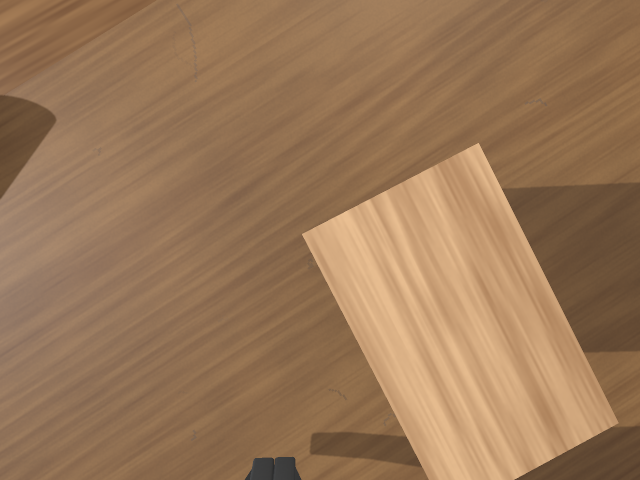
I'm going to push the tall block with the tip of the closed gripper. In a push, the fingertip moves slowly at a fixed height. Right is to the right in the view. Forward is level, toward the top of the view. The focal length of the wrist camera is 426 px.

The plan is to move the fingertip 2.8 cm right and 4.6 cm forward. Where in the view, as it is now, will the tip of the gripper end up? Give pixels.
[365, 317]

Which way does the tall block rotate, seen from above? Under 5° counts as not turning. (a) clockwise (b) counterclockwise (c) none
b

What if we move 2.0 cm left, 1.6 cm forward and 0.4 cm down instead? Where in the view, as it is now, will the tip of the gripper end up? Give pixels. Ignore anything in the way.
[211, 412]

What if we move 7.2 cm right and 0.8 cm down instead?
[495, 449]
